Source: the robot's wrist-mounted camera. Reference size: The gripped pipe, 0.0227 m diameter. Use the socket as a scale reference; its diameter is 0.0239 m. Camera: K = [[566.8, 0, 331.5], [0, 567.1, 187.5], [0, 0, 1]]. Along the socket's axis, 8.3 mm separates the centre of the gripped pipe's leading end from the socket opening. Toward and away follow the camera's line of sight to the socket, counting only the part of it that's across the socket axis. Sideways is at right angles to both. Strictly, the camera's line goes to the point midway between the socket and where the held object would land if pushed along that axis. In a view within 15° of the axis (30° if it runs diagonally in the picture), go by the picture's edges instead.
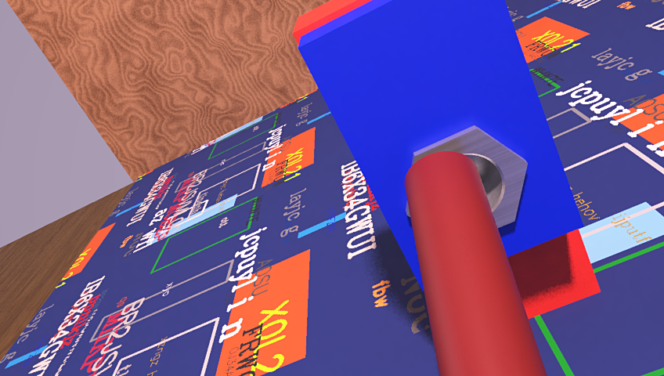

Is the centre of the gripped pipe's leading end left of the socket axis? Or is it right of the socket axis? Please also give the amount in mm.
5.6 mm left

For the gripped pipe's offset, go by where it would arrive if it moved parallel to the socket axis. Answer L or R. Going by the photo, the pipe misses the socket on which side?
L

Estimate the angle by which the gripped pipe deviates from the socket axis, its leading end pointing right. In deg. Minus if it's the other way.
+7

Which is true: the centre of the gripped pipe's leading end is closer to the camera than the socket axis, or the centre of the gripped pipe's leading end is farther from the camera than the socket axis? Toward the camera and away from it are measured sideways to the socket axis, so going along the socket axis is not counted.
closer

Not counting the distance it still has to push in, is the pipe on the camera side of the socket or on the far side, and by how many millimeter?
On the camera side, 11.0 mm.

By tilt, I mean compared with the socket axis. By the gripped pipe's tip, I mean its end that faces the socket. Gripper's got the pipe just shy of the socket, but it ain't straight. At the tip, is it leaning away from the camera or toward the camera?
Toward

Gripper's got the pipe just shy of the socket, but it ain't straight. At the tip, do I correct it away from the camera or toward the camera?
Away

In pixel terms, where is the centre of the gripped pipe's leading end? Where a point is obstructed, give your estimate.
(441, 180)

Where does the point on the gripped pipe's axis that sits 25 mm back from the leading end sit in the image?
(456, 240)

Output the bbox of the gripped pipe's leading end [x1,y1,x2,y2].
[404, 151, 478, 206]

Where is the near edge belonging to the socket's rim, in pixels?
(451, 159)

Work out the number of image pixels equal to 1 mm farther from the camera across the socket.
2.7

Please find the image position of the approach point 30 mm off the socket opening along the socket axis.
(489, 234)

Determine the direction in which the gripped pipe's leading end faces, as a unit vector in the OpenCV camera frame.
[-0.03, -0.67, 0.74]

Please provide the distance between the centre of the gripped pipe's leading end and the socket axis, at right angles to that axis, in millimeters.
12.4
